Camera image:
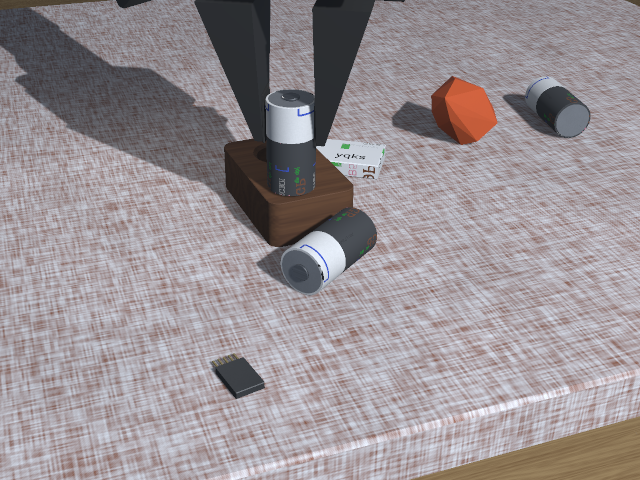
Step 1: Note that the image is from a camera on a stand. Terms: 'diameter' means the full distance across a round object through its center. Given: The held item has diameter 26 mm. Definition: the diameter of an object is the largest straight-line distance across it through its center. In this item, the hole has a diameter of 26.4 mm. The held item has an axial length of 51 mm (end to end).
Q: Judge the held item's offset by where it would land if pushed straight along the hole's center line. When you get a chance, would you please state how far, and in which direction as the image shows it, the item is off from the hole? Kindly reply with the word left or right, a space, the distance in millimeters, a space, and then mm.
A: right 6.6 mm
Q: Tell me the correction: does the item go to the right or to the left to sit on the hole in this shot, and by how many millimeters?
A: To the left, 6.6 millimeters
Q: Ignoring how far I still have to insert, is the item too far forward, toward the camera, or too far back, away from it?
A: It's too far forward.
